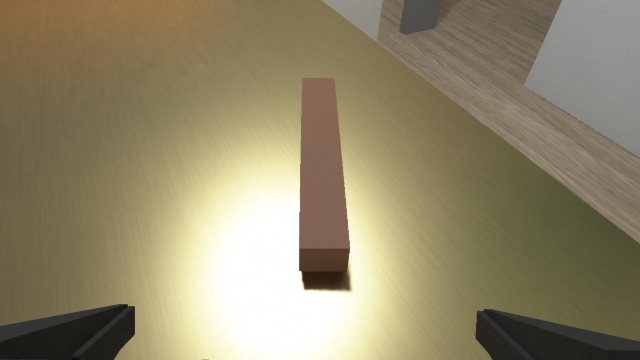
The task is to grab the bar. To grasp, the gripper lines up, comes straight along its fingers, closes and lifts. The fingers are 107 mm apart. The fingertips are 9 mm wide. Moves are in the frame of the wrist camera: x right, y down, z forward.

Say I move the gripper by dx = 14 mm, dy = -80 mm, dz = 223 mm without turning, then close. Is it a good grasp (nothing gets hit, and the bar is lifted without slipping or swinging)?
No.
